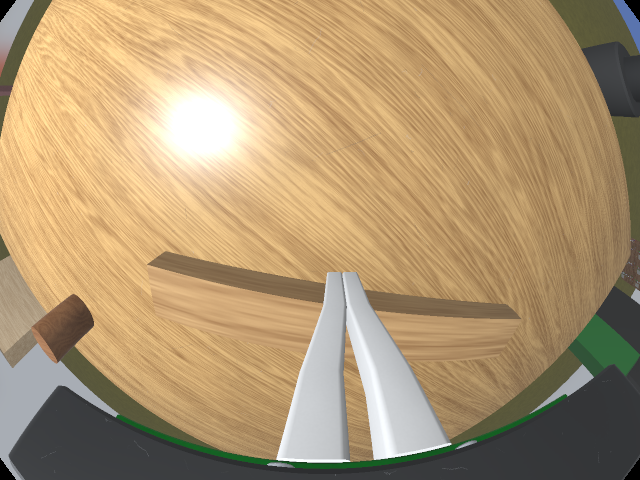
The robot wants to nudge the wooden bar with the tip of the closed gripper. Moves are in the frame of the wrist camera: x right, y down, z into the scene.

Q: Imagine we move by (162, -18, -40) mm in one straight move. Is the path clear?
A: Yes.
